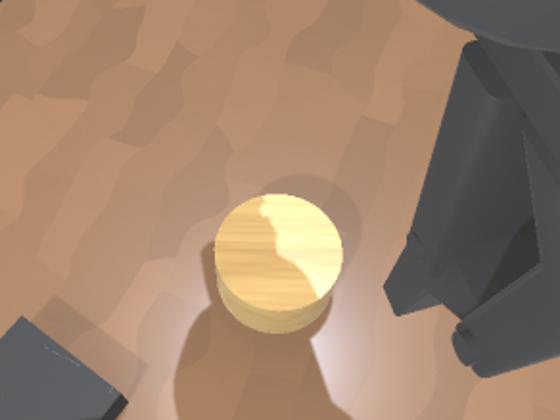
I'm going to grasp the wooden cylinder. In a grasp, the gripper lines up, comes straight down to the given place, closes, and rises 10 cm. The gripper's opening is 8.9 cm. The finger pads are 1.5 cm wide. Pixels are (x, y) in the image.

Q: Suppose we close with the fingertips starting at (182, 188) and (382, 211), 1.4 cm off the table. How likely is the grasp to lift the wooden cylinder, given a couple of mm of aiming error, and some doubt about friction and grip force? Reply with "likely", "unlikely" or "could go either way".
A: unlikely
